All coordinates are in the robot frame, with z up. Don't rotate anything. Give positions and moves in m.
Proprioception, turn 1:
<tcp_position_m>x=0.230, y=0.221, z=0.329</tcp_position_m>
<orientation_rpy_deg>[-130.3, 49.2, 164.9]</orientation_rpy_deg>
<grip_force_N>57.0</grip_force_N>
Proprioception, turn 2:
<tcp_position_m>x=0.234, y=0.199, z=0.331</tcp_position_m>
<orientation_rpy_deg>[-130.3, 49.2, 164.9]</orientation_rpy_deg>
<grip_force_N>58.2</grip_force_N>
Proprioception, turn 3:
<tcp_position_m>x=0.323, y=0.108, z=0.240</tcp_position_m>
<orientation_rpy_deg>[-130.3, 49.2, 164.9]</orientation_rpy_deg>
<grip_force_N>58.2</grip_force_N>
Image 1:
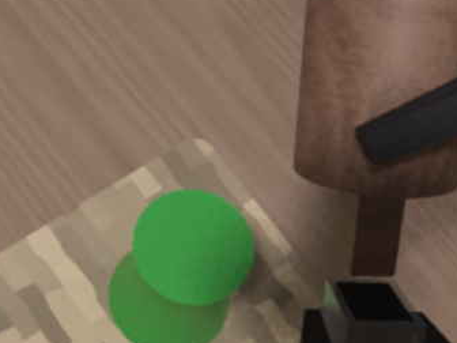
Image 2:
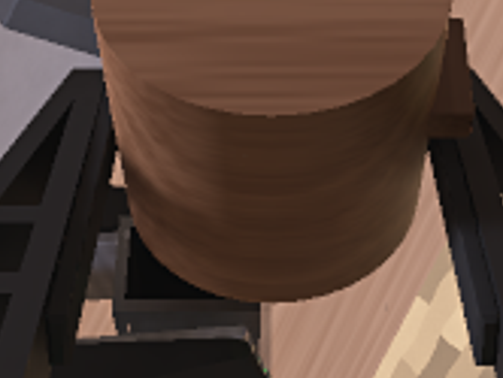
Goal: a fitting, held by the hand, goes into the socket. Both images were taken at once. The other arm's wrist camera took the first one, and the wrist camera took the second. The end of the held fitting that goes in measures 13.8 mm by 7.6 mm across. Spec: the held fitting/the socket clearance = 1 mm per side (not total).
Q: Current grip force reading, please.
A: 58.2 N
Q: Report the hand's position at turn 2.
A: x=0.234, y=0.199, z=0.331
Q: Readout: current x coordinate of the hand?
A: 0.323 m
